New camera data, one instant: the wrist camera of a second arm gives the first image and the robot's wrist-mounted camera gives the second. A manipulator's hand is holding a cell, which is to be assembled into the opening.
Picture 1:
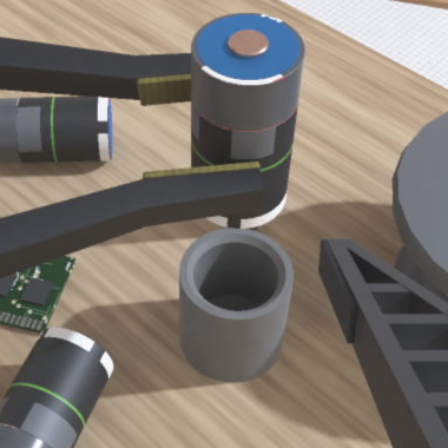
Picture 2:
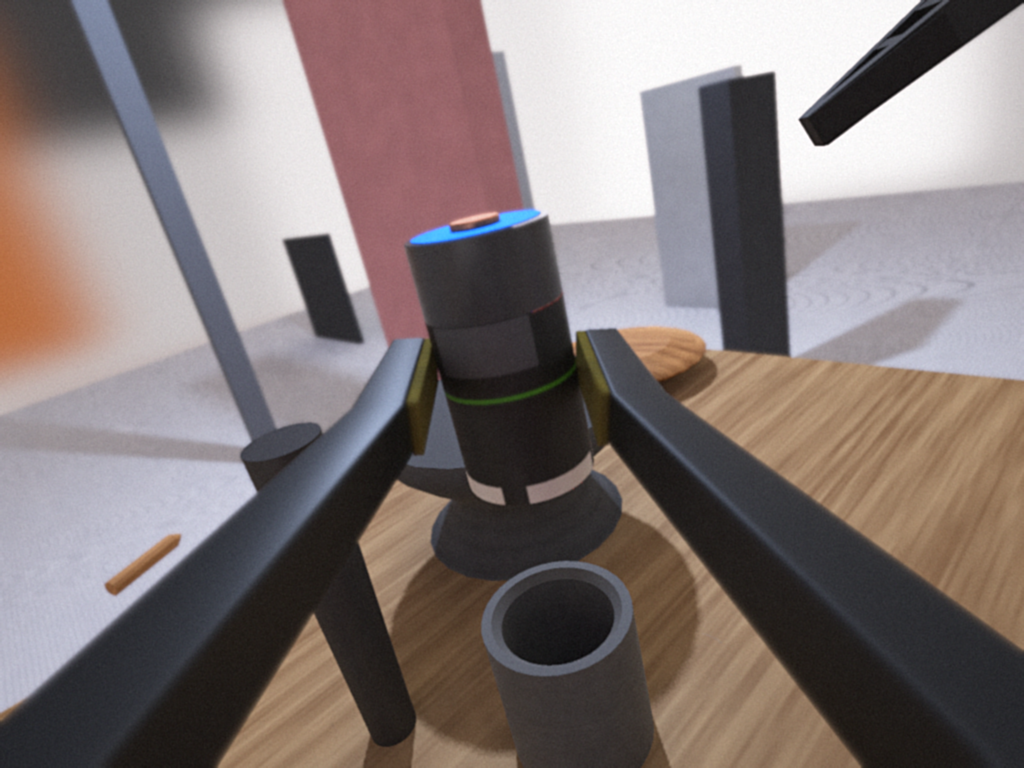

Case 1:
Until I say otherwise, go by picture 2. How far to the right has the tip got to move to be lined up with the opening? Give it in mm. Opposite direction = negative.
-2.0

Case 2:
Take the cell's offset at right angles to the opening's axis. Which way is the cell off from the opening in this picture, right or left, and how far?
Right, 2.0 mm

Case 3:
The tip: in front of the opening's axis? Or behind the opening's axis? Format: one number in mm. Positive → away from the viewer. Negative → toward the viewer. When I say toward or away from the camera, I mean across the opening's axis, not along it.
-1.8

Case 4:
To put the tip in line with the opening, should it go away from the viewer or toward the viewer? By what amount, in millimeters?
Away, 1.8 mm

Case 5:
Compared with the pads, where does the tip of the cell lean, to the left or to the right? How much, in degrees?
Right, 9.4°

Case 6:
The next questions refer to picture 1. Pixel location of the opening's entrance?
[236, 271]

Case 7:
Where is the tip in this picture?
[238, 192]

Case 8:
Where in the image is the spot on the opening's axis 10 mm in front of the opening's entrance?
[237, 251]

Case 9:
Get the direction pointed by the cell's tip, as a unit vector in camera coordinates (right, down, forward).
[0.02, 0.65, 0.76]

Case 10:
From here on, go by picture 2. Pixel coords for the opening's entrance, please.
[555, 612]

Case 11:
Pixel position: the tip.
[531, 469]

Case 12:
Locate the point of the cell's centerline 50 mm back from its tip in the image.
[475, 225]

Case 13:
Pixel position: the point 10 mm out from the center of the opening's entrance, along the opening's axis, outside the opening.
[547, 577]

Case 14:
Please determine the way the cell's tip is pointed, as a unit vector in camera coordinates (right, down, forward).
[0.21, 0.91, 0.36]

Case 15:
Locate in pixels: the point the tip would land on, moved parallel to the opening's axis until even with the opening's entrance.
[565, 615]

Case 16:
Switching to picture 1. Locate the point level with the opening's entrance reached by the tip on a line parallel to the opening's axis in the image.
[231, 277]
